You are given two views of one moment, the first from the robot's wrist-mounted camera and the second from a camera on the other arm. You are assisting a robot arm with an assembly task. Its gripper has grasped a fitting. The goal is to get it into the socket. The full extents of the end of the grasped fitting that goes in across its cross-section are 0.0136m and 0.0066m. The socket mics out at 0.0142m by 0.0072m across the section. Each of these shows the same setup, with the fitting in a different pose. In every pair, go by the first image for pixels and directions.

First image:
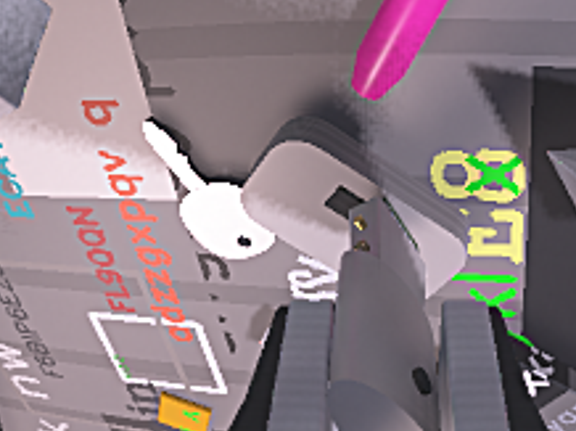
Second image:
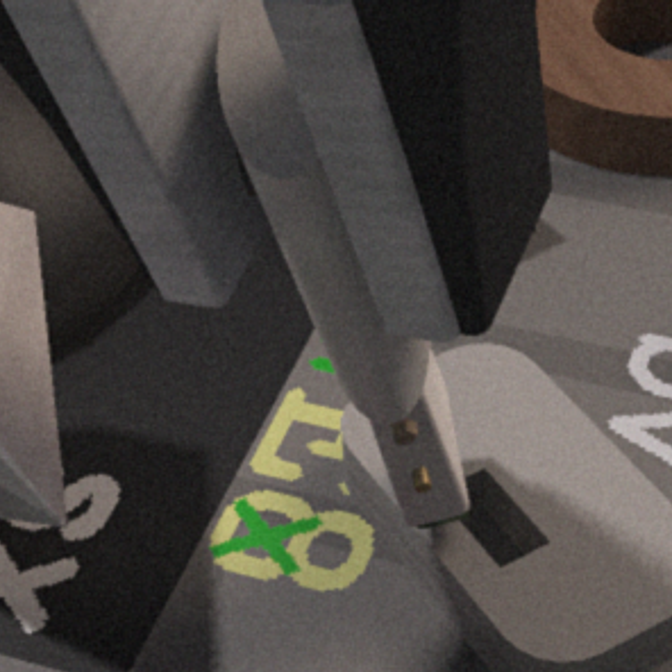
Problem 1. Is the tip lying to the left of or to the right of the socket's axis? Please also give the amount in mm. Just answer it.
right, 6.7 mm

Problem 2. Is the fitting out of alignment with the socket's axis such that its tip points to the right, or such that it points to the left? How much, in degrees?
left, 6°
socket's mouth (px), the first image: [358, 211]

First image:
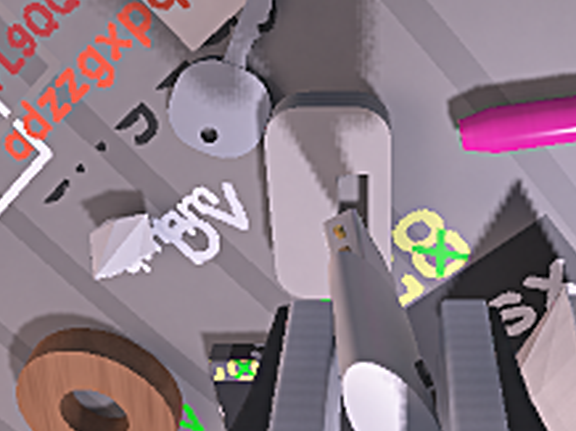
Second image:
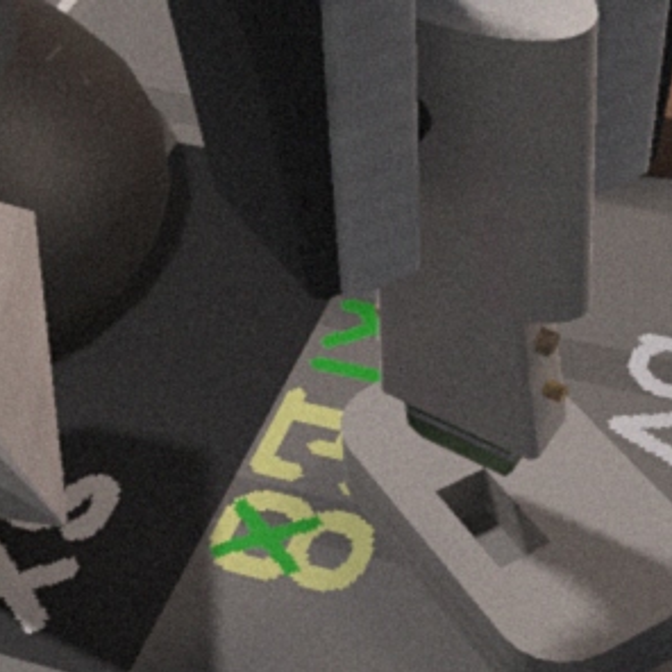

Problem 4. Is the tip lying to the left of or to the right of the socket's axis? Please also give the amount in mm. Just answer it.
right, 1.4 mm

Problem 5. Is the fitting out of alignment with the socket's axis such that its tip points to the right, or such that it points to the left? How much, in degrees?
left, 7°
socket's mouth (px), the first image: [352, 203]

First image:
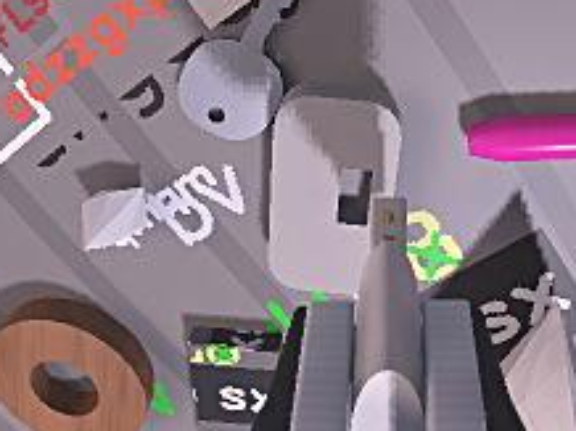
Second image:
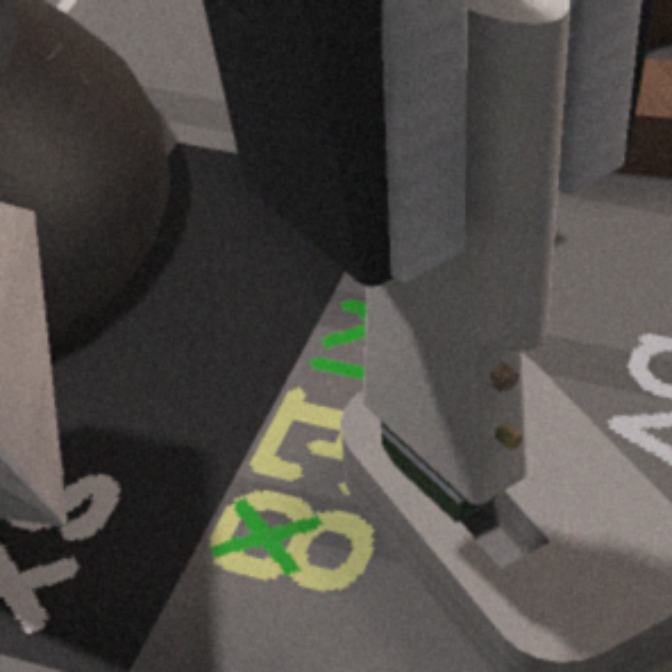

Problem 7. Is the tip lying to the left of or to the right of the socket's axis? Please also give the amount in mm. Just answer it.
right, 7.6 mm

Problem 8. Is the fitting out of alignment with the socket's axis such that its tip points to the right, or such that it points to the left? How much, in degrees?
0°
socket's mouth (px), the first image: [354, 197]
